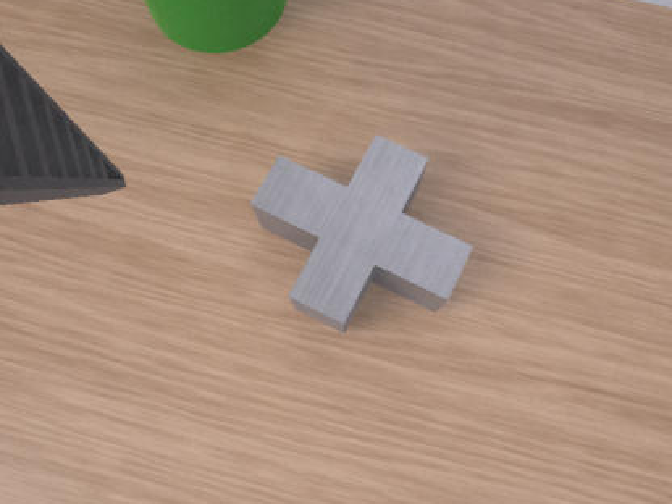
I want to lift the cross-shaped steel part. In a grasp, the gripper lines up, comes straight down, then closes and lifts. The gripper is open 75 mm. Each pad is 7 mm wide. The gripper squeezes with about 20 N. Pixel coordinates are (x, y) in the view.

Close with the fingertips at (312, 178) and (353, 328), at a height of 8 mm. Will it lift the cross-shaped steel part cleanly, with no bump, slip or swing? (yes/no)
yes
